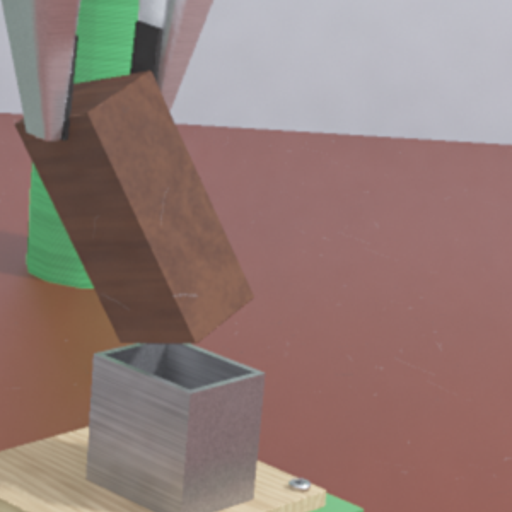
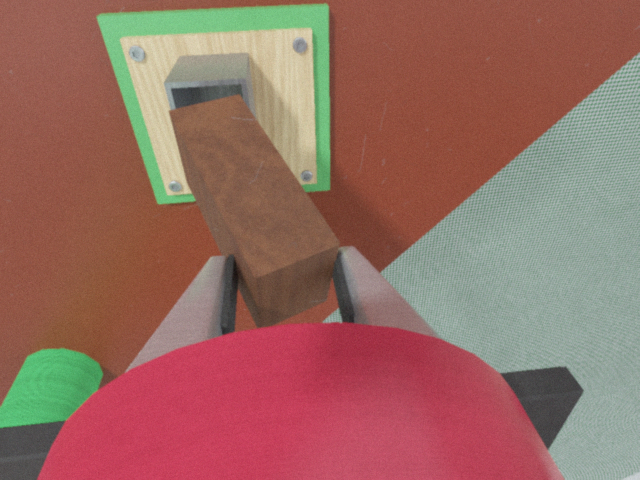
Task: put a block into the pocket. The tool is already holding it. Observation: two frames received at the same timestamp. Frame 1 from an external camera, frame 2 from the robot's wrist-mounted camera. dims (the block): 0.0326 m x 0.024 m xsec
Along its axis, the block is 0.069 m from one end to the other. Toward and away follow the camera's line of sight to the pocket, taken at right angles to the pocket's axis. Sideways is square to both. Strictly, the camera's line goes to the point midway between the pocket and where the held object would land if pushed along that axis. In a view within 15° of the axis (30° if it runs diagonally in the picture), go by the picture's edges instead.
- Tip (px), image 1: (187, 321)
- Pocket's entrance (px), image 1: (179, 363)
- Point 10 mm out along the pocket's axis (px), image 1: (181, 328)
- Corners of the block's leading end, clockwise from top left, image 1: (120, 343), (178, 299), (254, 297), (196, 344)
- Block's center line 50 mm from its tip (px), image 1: (110, 159)
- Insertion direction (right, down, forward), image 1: [-0.07, 0.95, 0.29]
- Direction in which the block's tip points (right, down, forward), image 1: [0.41, 0.86, 0.31]
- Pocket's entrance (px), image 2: (214, 130)
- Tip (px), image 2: (211, 140)
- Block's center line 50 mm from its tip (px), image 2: (269, 242)
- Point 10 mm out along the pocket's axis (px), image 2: (212, 141)
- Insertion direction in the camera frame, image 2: [-0.12, -0.62, 0.77]
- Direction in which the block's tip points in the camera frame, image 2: [-0.48, -0.74, 0.47]
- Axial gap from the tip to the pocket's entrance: 13 mm
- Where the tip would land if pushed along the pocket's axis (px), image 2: (214, 126)
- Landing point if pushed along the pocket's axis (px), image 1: (183, 365)
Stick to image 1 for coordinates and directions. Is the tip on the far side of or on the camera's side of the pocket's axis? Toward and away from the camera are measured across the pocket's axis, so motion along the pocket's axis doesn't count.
Camera's side
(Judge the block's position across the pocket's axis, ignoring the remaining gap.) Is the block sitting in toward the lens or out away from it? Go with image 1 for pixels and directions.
in
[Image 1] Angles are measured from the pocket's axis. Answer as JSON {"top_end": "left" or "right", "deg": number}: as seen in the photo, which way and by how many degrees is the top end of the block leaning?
{"top_end": "left", "deg": 27.9}
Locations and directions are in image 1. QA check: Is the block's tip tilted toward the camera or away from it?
The tip is tilted 4.2° away from the camera.
